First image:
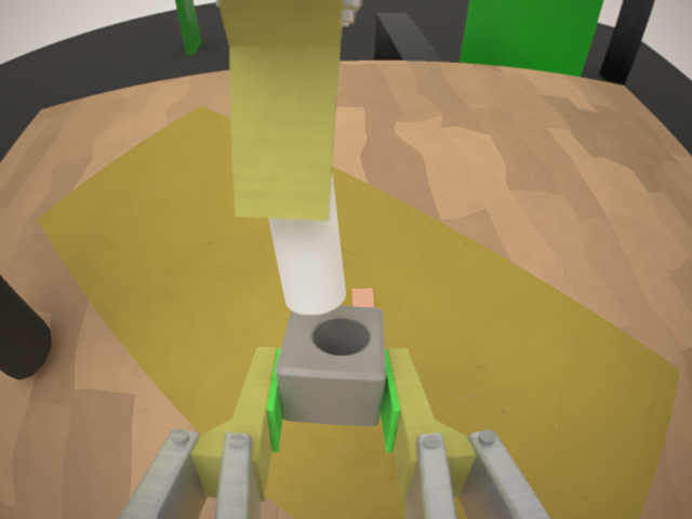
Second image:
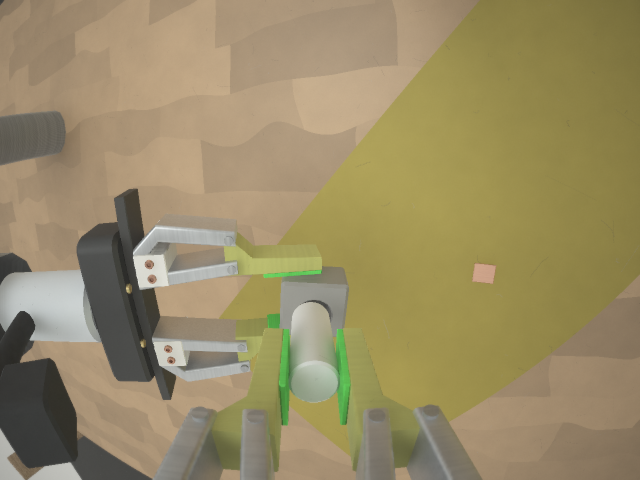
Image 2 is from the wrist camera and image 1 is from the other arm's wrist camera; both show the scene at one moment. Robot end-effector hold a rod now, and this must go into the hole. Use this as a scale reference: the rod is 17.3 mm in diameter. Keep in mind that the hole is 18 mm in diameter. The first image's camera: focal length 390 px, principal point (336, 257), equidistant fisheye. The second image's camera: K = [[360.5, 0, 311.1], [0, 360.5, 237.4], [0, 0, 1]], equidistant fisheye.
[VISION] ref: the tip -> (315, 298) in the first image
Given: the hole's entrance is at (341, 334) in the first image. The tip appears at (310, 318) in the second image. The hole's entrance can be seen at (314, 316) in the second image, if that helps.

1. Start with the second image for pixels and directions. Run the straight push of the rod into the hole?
Not yet. Swing the rod's rear end 7° farther from the camera, pivoting on its tip. Shift the rod 2 mm right and 8 mm farther from the camera. Then slide it straight in.
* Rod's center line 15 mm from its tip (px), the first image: (308, 252)
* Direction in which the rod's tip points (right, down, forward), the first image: [0.10, 0.87, 0.48]
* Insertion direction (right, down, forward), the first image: [-0.01, 0.87, 0.49]
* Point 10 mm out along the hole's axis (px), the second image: (314, 326)
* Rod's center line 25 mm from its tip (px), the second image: (312, 343)
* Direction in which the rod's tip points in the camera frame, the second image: [-0.03, -0.20, 0.98]
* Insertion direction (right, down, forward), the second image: [-0.02, -0.31, 0.95]
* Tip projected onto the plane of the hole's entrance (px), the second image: (310, 303)
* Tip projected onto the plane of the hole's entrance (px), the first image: (316, 338)

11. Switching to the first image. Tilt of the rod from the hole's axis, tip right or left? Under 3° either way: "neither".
Right

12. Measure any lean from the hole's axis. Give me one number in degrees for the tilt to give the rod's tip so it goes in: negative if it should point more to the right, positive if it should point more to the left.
+7°
